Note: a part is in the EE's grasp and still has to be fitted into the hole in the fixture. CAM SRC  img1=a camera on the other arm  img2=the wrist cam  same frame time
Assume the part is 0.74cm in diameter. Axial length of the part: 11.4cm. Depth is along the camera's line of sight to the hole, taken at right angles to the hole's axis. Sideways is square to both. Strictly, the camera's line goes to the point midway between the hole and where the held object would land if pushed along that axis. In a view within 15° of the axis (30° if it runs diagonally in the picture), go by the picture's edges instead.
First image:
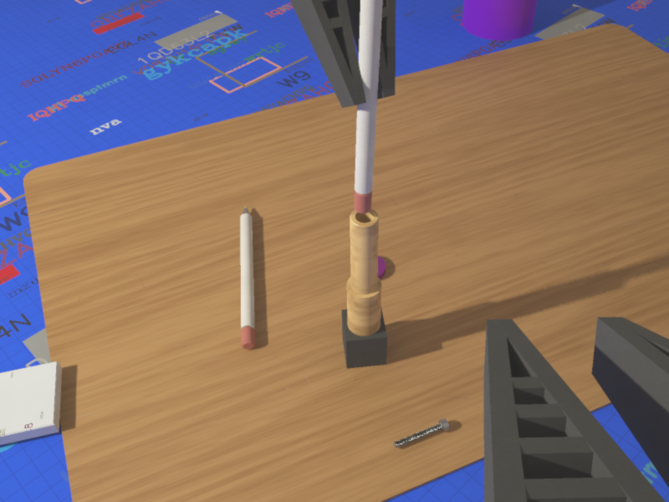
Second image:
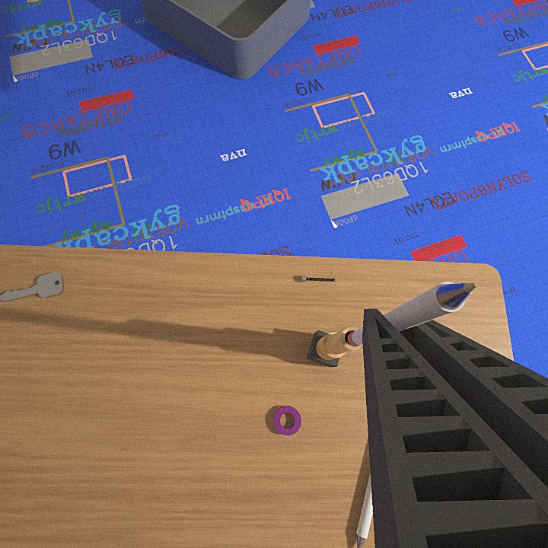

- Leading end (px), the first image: x=362, y=209
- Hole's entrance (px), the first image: x=364, y=216
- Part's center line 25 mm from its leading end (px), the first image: x=364, y=162
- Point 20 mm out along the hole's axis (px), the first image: x=364, y=179
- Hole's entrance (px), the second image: x=352, y=337
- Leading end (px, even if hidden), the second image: x=354, y=339
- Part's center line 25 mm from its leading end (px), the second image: x=366, y=334
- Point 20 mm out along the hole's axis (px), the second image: x=362, y=333
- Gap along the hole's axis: 3 mm
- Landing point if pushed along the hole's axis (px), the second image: x=352, y=340
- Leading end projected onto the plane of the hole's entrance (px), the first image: x=362, y=214

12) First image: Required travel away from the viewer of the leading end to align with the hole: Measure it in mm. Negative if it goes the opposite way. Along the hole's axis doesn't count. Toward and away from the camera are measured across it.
-1

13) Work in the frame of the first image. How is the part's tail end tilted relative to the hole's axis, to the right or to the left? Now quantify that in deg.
2° right

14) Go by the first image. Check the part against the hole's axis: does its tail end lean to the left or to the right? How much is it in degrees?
2° right
